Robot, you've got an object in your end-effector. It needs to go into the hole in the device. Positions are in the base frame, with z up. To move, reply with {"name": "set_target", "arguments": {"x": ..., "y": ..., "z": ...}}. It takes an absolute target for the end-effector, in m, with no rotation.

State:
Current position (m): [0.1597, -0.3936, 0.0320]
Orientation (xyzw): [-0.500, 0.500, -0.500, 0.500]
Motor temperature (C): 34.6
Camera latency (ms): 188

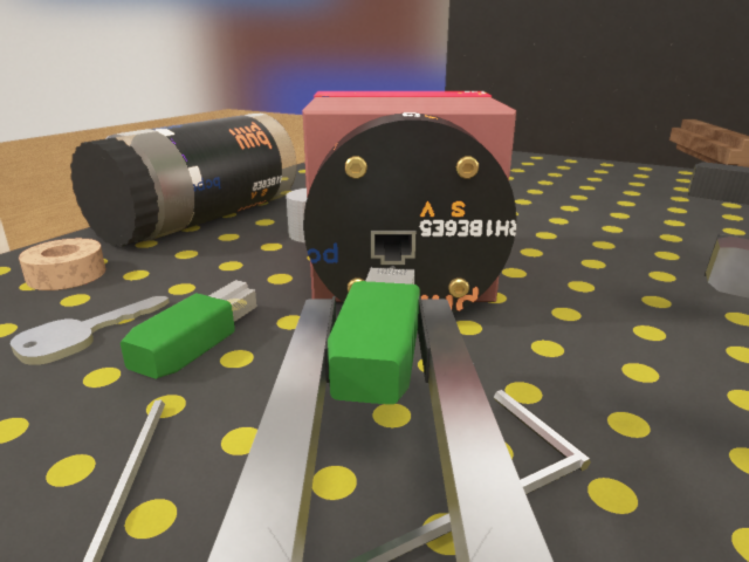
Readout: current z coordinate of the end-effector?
0.0320
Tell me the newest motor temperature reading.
34.6 C
